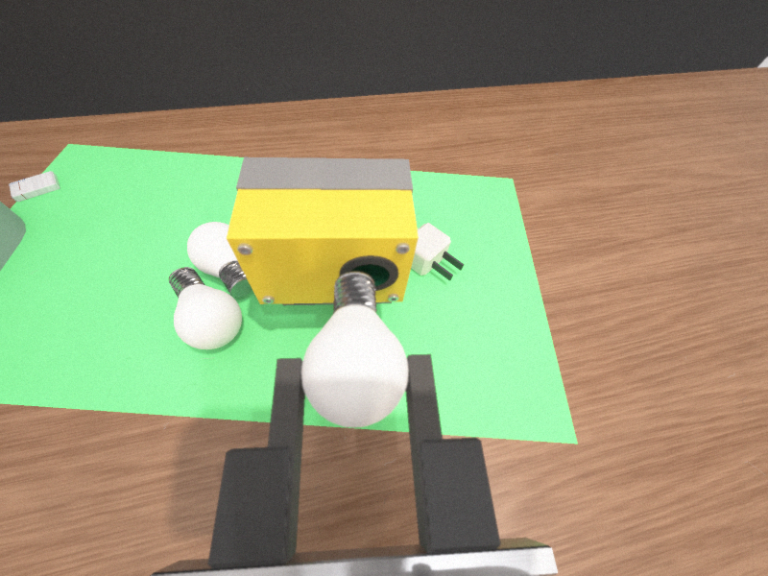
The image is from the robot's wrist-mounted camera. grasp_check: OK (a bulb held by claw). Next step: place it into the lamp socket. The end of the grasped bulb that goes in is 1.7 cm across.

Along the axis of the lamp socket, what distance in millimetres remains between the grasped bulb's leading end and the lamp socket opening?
7.7 mm

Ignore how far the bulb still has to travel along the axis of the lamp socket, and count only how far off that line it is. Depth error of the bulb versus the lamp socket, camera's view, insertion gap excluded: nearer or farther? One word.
nearer

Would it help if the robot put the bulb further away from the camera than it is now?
Yes

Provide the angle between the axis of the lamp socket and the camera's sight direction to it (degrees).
56°

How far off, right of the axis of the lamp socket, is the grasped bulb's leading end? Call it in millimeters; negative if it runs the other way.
-6.2

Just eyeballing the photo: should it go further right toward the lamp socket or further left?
It should go further right.

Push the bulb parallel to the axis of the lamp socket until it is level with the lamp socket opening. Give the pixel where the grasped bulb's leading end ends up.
(354, 269)

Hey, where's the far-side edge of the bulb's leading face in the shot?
(355, 295)

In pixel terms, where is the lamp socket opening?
(369, 276)

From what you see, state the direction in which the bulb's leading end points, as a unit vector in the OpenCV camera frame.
[-0.04, -0.79, 0.62]

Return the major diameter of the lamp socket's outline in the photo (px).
41 px

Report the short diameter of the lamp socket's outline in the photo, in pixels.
23 px

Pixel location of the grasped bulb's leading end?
(354, 284)

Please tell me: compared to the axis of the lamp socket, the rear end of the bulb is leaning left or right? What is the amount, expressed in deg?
0°

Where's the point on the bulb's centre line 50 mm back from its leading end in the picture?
(355, 405)

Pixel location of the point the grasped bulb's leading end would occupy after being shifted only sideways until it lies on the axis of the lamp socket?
(369, 291)

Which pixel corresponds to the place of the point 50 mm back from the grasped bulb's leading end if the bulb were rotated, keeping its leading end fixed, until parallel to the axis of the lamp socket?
(356, 410)

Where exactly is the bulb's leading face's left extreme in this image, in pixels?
(336, 284)

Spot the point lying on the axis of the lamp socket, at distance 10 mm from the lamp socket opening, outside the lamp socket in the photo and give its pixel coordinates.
(370, 295)

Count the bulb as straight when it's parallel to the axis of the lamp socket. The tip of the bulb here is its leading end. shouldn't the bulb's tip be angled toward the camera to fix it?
yes

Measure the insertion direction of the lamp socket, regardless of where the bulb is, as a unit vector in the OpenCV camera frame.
[-0.05, -0.85, 0.52]

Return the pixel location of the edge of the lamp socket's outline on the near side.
(369, 264)
